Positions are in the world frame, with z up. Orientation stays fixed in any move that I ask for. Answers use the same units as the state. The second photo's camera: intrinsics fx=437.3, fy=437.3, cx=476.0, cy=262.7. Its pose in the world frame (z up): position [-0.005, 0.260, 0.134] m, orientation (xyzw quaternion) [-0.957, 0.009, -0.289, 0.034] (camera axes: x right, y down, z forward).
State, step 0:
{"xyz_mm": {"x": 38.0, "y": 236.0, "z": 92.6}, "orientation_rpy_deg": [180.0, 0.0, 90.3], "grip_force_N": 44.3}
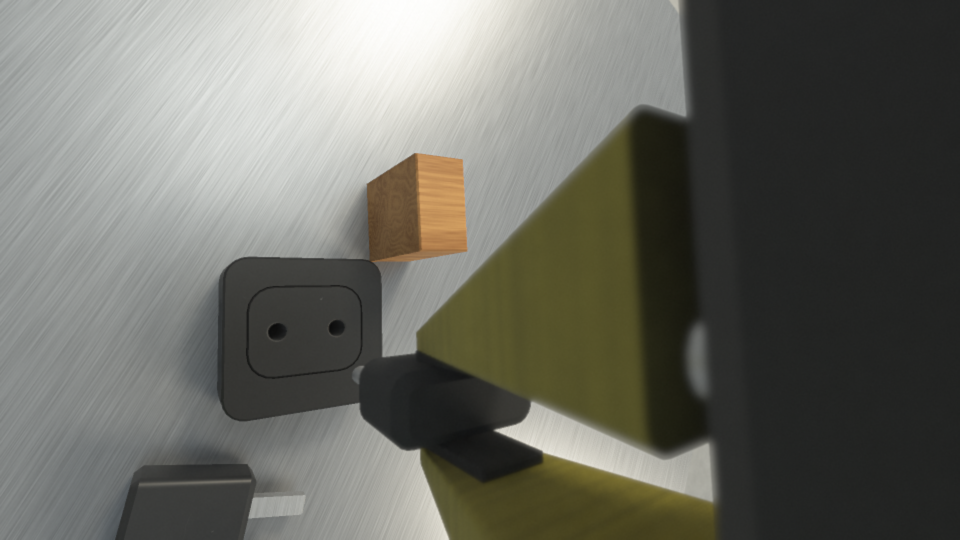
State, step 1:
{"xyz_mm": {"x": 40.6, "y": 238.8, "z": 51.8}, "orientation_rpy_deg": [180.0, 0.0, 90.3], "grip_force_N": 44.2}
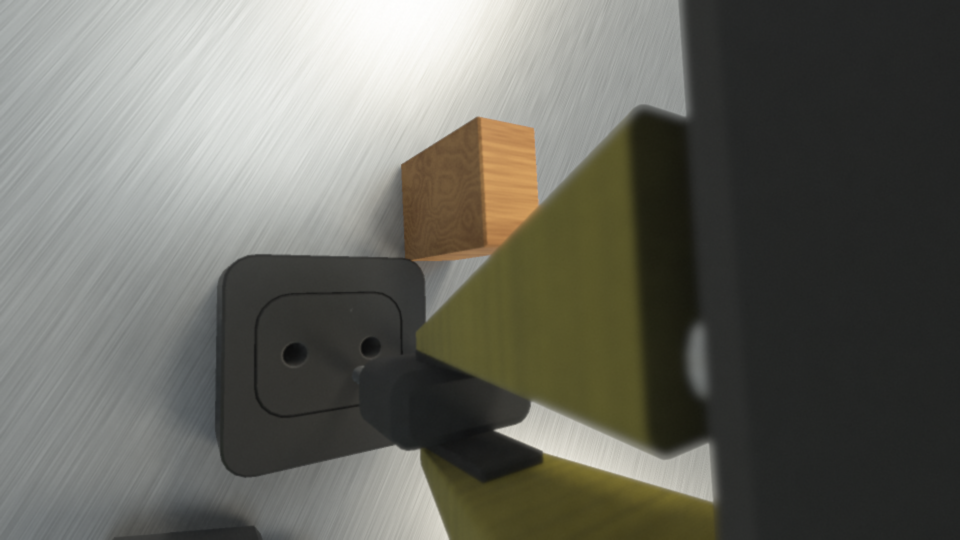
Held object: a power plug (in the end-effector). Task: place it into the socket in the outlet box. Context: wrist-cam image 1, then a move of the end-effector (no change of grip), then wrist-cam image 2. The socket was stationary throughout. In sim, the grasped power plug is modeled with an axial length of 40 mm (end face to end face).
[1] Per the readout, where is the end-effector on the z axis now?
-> 51.8 mm
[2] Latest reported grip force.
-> 44.2 N
